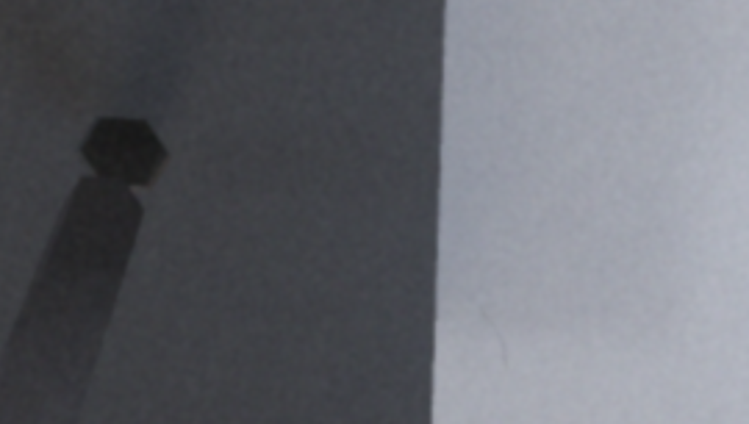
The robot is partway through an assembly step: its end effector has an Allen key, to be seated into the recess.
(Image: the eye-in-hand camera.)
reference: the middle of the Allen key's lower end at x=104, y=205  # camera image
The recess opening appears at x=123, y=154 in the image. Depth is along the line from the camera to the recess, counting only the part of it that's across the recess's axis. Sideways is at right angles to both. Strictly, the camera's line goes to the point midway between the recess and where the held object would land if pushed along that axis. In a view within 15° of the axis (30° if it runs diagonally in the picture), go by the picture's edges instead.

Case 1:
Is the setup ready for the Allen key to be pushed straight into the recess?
Yes. It's lined up and straight, so slide it straight in.
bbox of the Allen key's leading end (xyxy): [70, 178, 138, 233]
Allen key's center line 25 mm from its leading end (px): x=38, y=386
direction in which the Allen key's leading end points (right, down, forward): [0.03, -0.32, 0.95]
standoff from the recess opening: 9 mm
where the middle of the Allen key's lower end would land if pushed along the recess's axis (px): x=123, y=154
